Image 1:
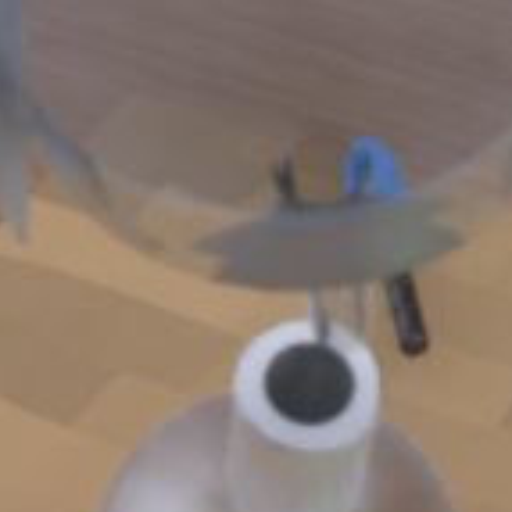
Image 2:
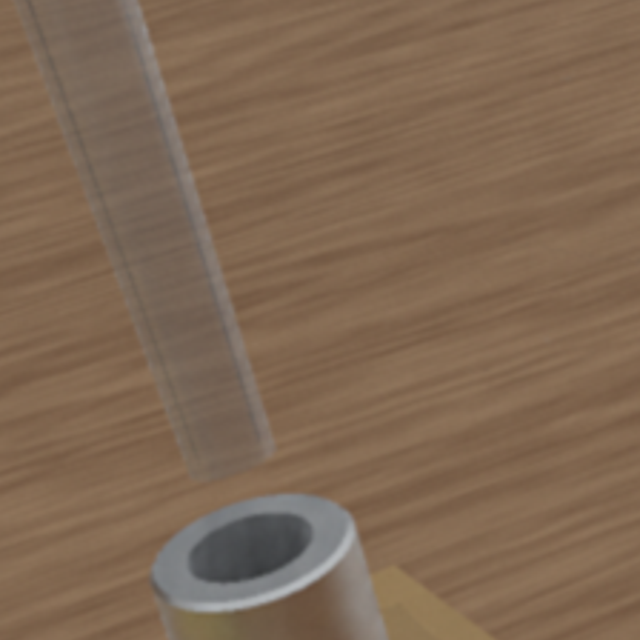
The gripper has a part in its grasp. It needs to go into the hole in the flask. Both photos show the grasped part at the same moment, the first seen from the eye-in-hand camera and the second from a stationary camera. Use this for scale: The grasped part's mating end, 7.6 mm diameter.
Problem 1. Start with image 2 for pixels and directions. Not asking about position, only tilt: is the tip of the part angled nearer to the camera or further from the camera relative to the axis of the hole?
Nearer

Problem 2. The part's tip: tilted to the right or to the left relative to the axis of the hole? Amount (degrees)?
Right, 1 degree

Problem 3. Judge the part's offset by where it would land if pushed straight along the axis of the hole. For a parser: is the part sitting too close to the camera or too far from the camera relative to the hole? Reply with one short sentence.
It is too close to the camera.
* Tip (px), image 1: (343, 322)
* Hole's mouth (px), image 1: (309, 383)
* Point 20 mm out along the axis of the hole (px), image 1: (325, 289)
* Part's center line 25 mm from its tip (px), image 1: (329, 218)
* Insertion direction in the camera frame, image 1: [-0.13, 0.49, 0.86]
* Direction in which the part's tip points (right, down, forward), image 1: [0.00, 0.39, 0.92]
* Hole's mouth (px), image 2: (249, 547)
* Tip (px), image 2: (232, 461)
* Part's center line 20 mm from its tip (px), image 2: (139, 186)
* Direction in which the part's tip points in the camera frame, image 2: [0.34, 0.89, 0.32]
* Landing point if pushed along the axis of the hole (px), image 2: (265, 567)
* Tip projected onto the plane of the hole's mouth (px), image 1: (335, 361)

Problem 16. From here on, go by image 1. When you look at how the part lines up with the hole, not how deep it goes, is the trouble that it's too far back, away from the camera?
Yes

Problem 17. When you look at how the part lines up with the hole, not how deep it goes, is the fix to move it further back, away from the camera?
No

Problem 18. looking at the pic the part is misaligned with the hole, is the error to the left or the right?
to the right
